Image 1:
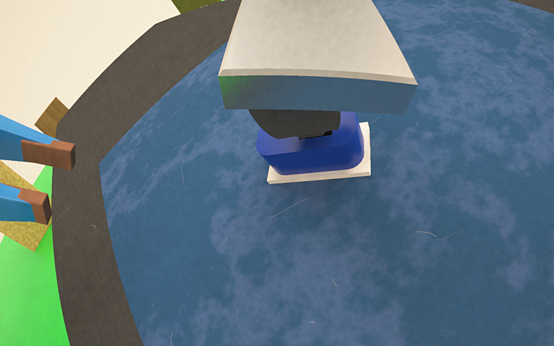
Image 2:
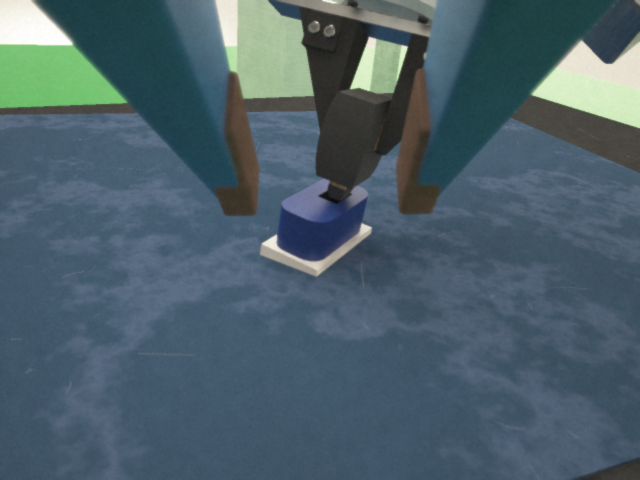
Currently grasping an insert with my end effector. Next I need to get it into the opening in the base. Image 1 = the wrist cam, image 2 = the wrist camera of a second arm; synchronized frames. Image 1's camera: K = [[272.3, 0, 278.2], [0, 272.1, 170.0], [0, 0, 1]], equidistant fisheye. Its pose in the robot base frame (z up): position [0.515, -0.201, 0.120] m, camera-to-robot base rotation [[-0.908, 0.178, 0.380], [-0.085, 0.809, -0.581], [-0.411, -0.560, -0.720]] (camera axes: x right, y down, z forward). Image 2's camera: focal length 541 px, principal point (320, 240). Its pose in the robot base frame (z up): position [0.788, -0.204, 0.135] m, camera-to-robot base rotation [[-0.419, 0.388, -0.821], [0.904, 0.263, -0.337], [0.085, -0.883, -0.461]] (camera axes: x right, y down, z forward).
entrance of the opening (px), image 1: (315, 128)
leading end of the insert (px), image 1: (312, 131)
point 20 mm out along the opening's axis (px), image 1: (301, 101)
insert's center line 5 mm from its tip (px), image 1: (310, 125)
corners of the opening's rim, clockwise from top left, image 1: (301, 122), (332, 117), (331, 134), (299, 138)
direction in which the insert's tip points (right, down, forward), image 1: [0.33, 0.46, 0.82]
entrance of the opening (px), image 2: (335, 195)
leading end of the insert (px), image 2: (338, 196)
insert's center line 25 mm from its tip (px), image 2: (351, 150)
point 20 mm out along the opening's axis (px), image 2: (342, 159)
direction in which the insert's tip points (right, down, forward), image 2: [-0.24, 0.87, 0.42]
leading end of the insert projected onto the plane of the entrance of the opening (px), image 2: (338, 197)
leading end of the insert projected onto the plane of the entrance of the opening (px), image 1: (312, 132)

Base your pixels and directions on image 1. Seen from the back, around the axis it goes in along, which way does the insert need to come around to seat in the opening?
Clockwise

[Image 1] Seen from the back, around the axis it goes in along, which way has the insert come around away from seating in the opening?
Counterclockwise

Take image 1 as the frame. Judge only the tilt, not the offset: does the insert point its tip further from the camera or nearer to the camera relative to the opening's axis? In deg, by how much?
4 degrees further

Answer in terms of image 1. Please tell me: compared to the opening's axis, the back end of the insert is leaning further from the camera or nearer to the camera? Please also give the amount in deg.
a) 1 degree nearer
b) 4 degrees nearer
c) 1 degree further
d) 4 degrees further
b

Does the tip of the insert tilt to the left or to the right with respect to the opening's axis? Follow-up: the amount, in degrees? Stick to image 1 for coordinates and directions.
5 degrees left

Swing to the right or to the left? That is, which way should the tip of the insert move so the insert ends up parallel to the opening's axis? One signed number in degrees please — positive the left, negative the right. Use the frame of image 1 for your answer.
-5

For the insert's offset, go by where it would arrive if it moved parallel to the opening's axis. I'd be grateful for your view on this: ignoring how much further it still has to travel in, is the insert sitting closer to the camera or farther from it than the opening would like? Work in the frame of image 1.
closer

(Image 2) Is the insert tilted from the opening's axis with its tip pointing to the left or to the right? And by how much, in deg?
4 degrees left

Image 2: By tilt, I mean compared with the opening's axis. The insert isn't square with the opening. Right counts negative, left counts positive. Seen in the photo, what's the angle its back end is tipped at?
-4°
